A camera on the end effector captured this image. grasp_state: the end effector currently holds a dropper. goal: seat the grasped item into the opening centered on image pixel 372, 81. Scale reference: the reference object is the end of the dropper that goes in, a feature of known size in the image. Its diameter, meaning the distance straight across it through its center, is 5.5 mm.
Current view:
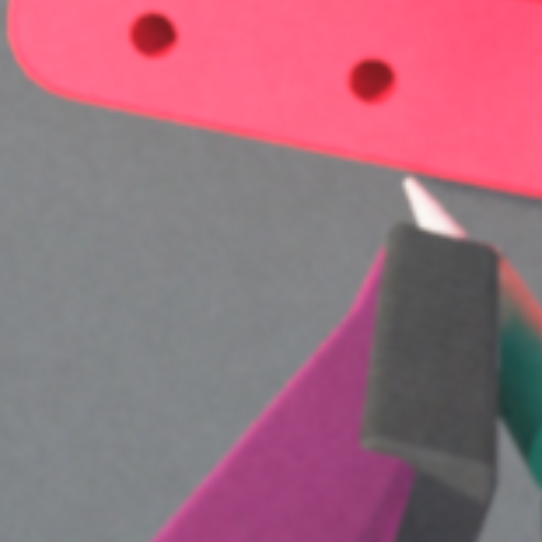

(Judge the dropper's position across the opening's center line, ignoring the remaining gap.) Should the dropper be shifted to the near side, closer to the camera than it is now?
Yes

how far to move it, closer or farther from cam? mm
closer, 11.4 mm

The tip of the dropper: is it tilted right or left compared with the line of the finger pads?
Left

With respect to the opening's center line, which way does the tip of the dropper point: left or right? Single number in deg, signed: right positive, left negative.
-10

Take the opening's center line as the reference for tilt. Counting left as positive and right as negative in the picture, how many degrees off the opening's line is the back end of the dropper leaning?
-10°

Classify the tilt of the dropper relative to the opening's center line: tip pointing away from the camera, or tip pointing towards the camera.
Away

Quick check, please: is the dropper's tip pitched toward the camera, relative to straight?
No

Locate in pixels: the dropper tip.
(410, 183)

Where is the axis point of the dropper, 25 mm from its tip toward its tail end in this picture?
(444, 237)

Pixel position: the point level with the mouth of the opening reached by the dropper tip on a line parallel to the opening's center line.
(411, 178)

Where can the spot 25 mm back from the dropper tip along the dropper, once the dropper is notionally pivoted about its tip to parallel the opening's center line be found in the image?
(400, 267)

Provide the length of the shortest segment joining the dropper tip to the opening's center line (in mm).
13.1
